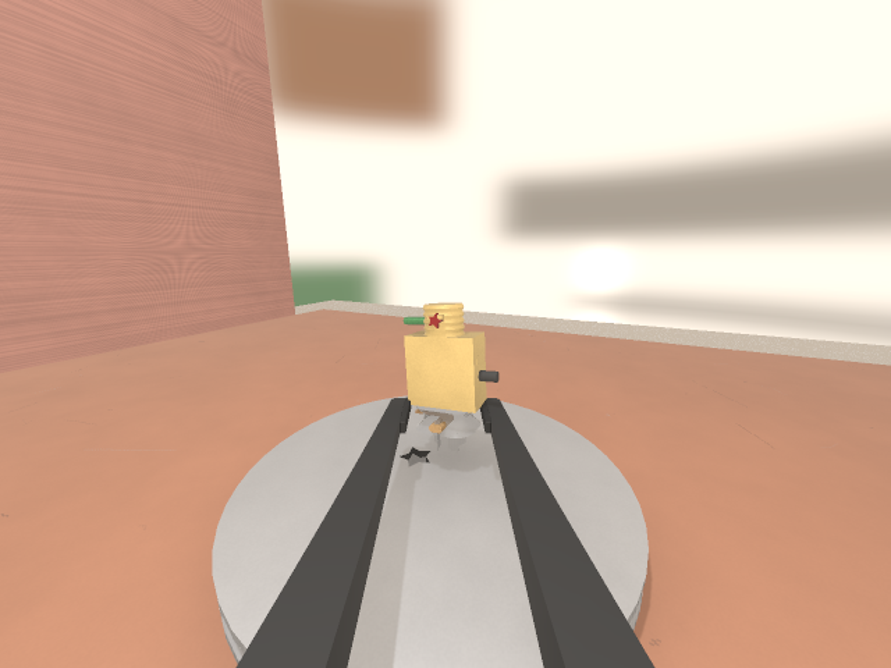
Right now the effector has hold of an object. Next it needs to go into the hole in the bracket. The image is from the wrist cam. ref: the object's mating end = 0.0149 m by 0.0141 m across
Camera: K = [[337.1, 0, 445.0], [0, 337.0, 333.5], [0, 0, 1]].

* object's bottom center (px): [449, 445]
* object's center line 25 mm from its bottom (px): [447, 393]
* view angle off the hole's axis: 56 degrees
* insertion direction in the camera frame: [0.00, 0.97, 0.24]
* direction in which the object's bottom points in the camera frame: [0.05, 0.99, 0.16]
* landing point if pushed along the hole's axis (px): [449, 457]
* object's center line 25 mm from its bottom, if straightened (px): [449, 395]

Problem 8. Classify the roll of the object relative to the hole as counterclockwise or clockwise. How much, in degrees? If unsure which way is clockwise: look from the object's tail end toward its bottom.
24 degrees clockwise

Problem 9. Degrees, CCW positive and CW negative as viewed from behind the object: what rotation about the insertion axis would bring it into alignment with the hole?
24°

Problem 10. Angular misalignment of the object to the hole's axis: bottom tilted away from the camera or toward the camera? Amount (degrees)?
5 degrees toward

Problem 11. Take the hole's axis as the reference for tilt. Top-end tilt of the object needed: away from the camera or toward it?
The top end needs tilting 5° toward the camera.

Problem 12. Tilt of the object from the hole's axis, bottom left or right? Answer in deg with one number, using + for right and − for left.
2
